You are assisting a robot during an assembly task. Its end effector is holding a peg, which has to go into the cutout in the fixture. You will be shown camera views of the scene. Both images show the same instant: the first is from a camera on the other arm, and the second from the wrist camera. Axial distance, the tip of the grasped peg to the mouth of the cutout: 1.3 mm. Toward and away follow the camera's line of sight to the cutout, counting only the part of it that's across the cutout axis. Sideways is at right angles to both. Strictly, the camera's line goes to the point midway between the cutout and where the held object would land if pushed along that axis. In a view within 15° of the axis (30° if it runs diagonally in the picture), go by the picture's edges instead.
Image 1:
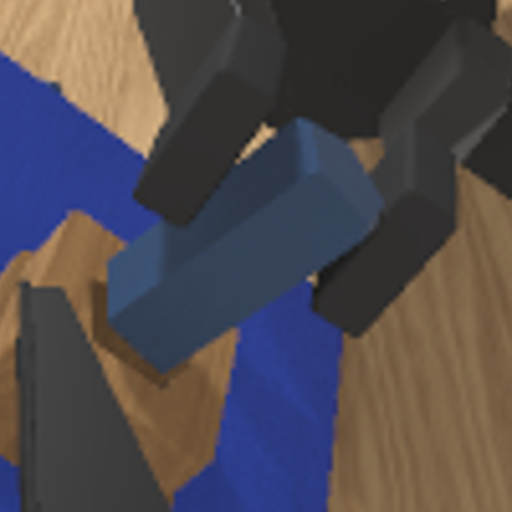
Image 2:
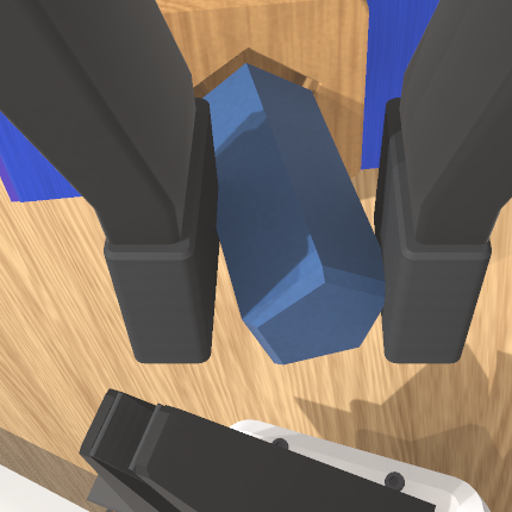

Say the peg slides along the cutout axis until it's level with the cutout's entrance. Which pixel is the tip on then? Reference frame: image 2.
(247, 106)
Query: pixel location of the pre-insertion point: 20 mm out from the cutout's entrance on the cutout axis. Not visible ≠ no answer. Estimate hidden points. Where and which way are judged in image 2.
(265, 210)
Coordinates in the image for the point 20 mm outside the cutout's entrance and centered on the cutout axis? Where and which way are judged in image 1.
(227, 241)
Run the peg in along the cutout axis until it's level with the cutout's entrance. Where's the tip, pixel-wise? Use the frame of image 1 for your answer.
(134, 325)
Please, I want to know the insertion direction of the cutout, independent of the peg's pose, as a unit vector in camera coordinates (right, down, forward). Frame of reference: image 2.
[-0.11, -0.78, 0.62]
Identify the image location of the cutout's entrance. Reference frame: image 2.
(253, 107)
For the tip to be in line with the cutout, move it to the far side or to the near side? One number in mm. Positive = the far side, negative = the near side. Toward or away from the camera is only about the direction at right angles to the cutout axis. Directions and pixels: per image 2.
0.3
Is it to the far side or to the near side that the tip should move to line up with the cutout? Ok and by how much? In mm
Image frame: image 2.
far side, 0.3 mm
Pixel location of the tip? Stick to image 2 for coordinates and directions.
(247, 112)
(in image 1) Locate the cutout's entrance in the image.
(139, 330)
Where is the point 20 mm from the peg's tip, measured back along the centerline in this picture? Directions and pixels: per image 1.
(245, 245)
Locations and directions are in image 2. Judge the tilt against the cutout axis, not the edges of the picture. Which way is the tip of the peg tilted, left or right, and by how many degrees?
Left, 9 degrees
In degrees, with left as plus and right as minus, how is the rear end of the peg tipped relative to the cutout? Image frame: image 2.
-9°
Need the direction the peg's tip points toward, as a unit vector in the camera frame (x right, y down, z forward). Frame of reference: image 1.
[-0.64, 0.50, 0.58]
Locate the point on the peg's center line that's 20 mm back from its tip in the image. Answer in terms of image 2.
(283, 213)
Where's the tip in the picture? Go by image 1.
(140, 320)
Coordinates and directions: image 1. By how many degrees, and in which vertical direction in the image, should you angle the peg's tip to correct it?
9° down
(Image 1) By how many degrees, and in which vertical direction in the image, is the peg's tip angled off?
9° up
